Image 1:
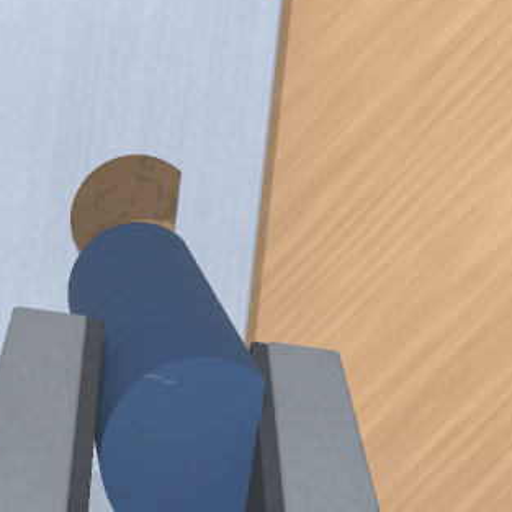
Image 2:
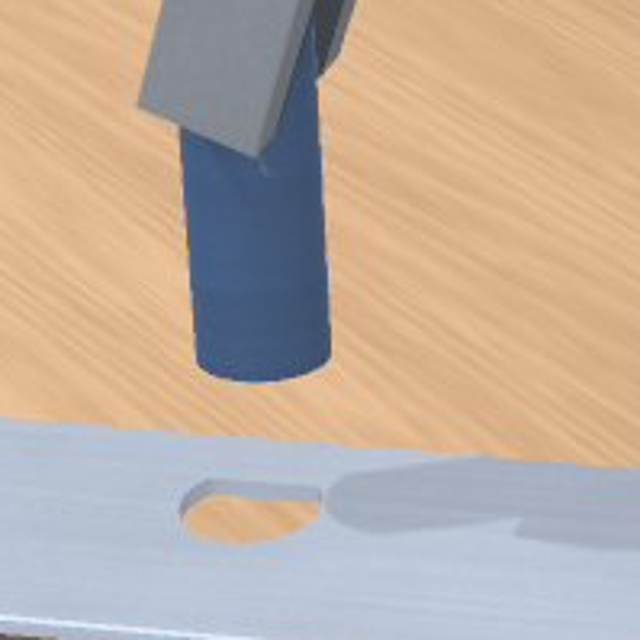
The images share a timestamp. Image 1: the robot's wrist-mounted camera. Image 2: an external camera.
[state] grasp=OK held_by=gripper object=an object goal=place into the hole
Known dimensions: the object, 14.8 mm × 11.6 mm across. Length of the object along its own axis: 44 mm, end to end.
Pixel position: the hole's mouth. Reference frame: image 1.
(136, 220)

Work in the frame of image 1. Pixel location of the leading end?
(136, 291)

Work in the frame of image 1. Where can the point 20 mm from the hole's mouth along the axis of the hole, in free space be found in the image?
(141, 261)

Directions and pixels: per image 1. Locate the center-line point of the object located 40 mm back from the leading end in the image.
(191, 436)

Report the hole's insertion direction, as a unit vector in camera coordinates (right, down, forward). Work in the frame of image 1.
[-0.04, 0.01, 1.00]

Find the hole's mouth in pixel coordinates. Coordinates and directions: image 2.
(250, 504)

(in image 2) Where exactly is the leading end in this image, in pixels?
(263, 354)

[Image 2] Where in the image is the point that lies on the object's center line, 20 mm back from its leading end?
(252, 181)

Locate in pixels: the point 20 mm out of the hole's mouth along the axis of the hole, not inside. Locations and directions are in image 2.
(234, 347)

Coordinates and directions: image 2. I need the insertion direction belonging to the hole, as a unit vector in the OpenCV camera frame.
[0.02, 0.85, 0.52]

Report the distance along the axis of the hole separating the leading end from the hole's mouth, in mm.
19 mm

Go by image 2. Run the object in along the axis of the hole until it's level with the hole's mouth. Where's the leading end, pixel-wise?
(279, 507)

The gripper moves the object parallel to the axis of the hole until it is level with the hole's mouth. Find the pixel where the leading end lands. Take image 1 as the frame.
(132, 247)

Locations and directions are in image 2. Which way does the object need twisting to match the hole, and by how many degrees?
Counterclockwise, 2.3°

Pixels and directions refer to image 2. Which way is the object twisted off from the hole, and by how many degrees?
Clockwise, 2.3°

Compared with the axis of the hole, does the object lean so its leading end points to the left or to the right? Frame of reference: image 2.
left

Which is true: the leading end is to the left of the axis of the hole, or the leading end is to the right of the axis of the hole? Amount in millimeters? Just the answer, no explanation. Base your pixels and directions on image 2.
right, 3 mm

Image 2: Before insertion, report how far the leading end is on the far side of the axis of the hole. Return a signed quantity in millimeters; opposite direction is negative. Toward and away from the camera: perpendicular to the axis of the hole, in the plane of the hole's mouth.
-1

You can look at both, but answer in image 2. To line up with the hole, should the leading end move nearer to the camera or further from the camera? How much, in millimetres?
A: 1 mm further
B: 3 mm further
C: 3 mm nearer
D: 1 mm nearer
A

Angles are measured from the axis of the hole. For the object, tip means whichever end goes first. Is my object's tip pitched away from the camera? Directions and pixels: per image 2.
No.

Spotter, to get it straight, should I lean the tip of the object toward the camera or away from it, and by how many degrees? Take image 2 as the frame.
Away from the camera, 4.3°

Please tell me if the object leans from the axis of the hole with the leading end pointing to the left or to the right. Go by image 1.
left

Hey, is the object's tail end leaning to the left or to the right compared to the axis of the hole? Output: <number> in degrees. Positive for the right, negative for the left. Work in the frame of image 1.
4.6
